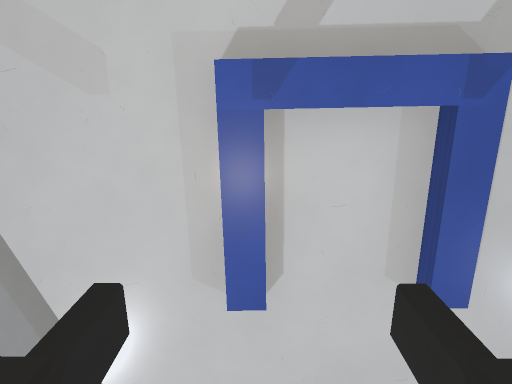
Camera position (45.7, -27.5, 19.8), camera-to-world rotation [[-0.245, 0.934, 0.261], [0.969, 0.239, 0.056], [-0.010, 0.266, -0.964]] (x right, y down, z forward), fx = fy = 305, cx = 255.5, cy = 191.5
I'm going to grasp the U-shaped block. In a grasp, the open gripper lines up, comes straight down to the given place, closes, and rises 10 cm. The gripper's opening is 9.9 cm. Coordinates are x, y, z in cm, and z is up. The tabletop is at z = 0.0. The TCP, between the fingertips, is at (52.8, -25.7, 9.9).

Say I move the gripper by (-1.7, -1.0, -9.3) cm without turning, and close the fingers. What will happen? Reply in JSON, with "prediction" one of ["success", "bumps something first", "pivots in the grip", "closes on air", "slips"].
{"prediction": "success"}

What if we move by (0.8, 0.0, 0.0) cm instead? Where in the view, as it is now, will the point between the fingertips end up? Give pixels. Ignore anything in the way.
(254, 324)

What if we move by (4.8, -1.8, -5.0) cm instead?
(207, 315)

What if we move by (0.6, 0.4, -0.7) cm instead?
(264, 310)

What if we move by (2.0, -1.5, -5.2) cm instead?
(224, 272)
